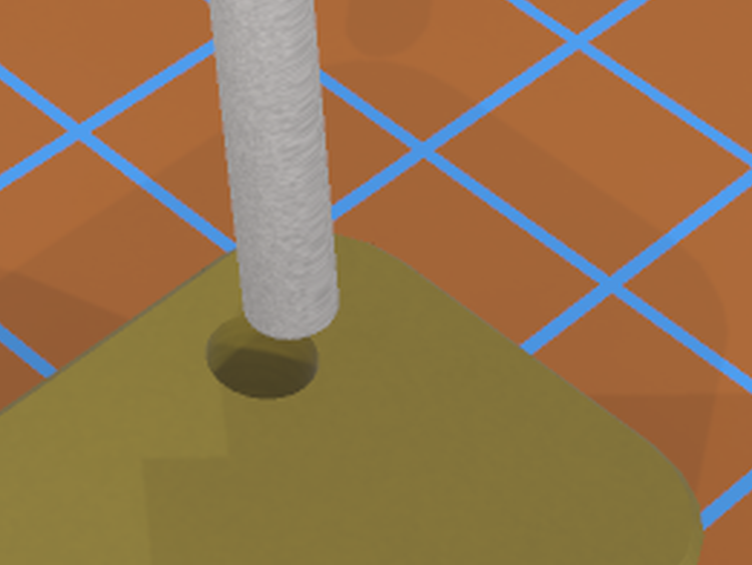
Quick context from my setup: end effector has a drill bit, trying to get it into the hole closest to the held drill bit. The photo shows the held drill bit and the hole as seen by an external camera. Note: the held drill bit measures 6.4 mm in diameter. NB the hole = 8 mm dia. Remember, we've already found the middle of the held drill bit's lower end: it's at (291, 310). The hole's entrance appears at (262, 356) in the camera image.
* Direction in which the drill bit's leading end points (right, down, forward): [0.09, 0.71, 0.70]
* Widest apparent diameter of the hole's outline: 114 px
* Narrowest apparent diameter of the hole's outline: 84 px
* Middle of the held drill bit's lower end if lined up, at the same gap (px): (276, 261)
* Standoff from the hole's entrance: 9.7 mm
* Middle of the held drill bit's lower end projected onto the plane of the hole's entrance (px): (276, 404)
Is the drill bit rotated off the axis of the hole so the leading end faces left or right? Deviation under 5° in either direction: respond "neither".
Right
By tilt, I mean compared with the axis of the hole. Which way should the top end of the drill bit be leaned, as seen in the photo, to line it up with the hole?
Right
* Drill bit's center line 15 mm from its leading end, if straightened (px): (316, 152)
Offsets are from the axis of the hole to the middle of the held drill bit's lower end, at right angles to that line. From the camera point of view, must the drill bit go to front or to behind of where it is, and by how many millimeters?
To behind, 4.3 mm
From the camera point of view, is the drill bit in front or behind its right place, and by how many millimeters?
In front, 4.3 mm
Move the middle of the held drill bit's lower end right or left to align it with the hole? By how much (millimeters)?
Left, 1.5 mm
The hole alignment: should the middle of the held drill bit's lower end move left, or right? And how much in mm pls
Left, 1.5 mm
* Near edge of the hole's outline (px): (255, 398)
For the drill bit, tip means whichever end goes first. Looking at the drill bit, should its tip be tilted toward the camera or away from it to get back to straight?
toward
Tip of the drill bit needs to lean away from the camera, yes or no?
No
